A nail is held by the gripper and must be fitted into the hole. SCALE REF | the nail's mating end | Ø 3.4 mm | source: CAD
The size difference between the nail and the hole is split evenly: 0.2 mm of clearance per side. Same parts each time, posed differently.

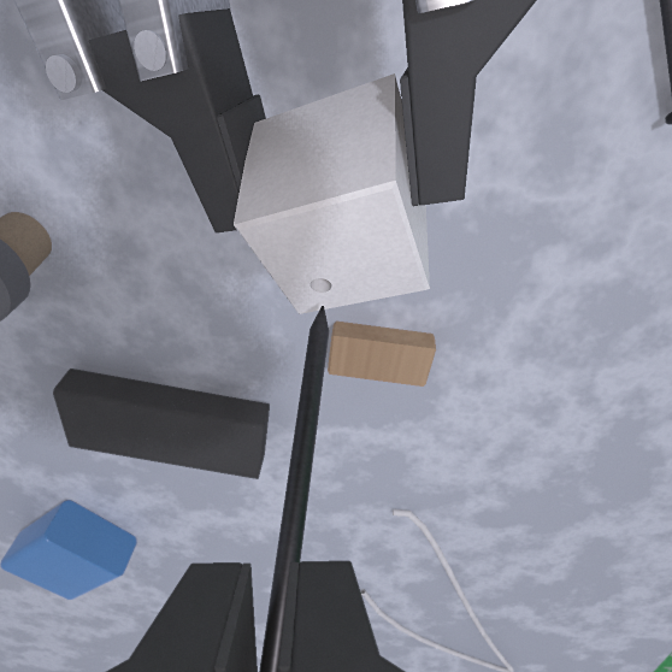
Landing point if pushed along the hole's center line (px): (323, 296)

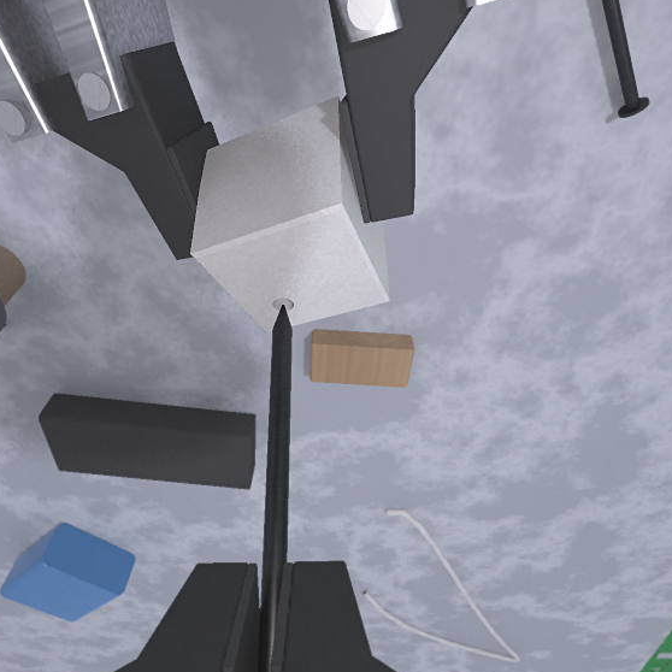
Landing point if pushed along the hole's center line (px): (283, 304)

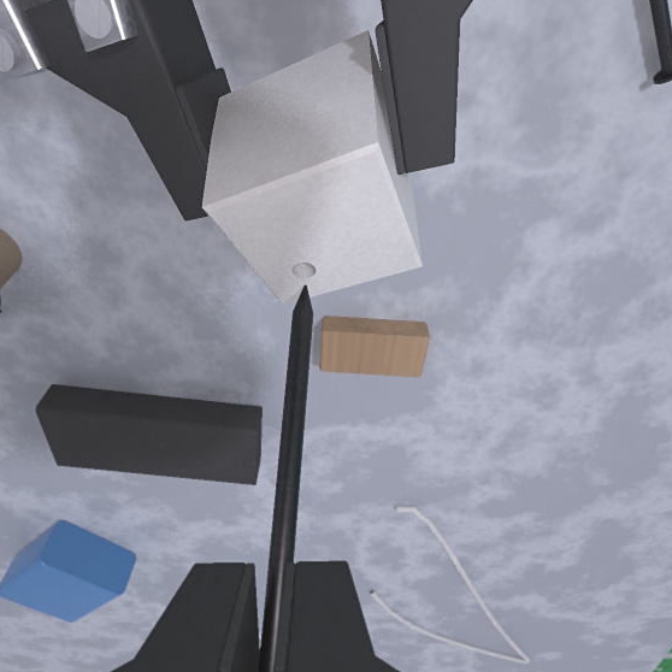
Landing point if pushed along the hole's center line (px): (305, 284)

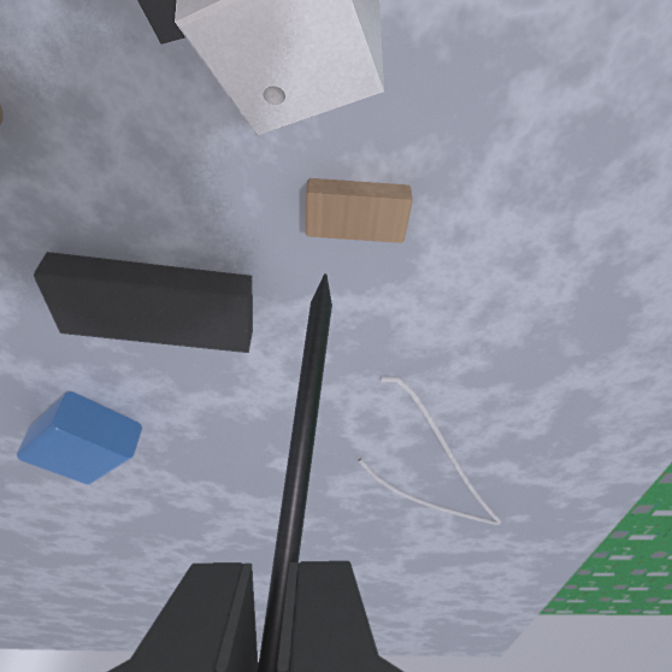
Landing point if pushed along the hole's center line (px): (323, 100)

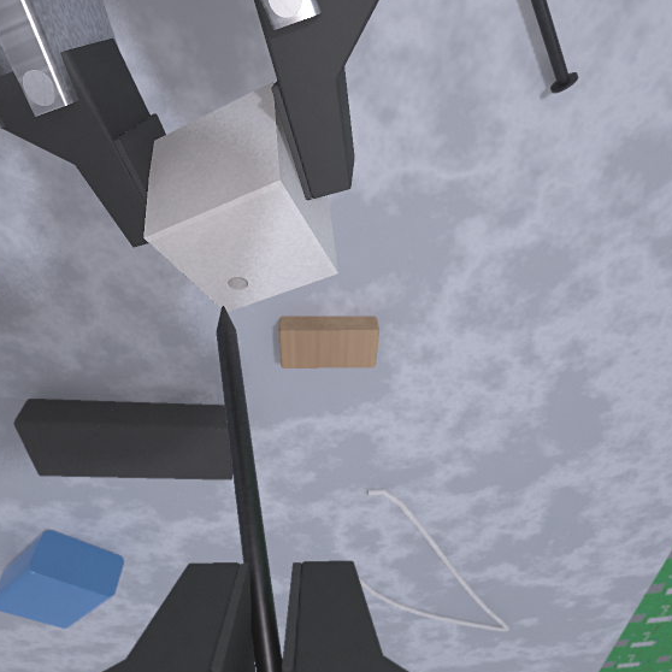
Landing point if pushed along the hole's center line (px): (223, 272)

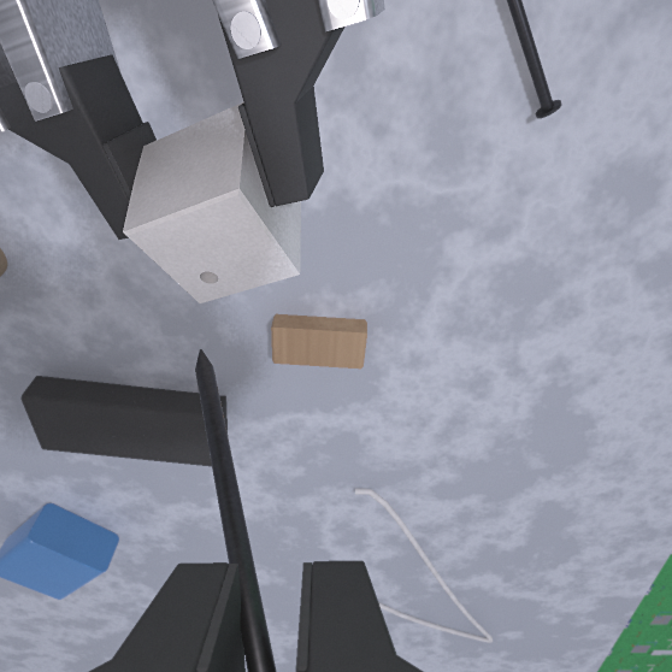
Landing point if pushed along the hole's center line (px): (209, 278)

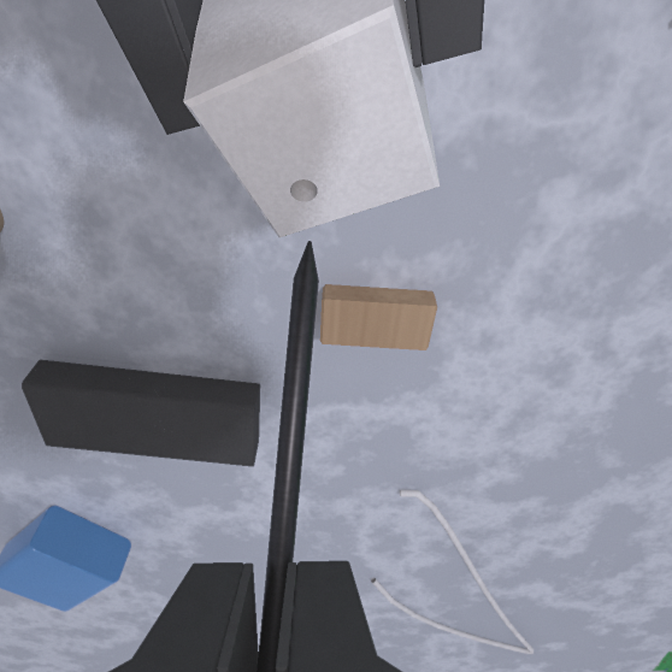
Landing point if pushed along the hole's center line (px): (309, 198)
